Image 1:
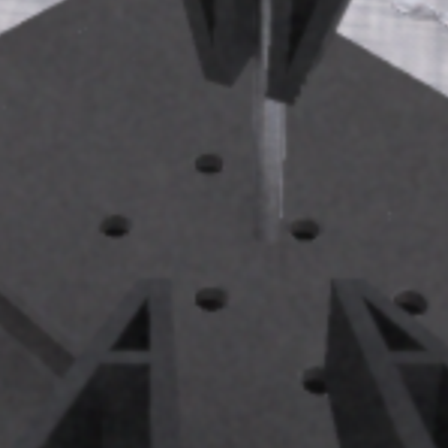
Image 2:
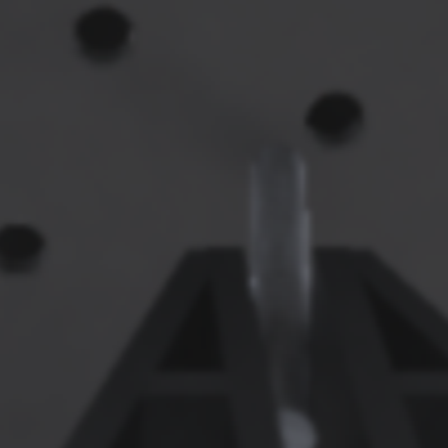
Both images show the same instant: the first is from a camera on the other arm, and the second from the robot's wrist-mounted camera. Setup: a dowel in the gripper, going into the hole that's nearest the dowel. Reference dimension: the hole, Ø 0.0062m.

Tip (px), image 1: (267, 234)
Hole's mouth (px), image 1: (304, 227)
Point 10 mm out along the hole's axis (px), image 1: (310, 190)
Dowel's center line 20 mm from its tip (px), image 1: (268, 154)
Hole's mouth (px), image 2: (335, 121)
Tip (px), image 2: (278, 168)
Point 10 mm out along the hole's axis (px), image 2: (345, 157)
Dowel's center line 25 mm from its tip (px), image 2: (280, 267)
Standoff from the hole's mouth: 0 mm
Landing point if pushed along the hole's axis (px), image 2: (278, 166)
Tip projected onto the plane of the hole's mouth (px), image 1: (267, 236)

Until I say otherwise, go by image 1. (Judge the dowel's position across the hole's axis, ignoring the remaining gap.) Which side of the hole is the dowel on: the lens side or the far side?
the lens side

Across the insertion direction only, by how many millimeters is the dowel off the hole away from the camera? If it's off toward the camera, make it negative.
-3 mm

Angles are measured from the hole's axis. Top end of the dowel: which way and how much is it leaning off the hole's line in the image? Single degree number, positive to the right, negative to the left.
-4°

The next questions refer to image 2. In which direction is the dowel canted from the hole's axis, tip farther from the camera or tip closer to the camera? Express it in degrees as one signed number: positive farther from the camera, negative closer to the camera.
1

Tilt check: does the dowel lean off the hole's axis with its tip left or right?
Right

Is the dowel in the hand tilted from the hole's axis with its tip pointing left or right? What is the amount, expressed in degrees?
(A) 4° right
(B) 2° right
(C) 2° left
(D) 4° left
A
